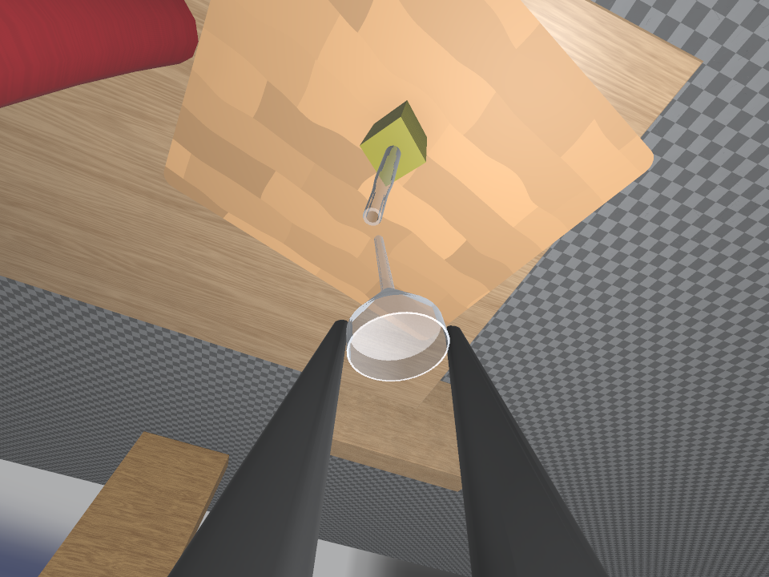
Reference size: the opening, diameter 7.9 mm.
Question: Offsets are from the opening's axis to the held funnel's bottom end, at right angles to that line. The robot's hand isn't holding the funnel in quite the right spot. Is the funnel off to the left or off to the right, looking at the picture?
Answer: It's off to the right.
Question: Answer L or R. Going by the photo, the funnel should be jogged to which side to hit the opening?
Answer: L
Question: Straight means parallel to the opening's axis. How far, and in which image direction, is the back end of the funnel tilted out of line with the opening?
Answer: 12° to the right
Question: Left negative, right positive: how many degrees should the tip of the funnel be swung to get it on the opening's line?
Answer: 12°
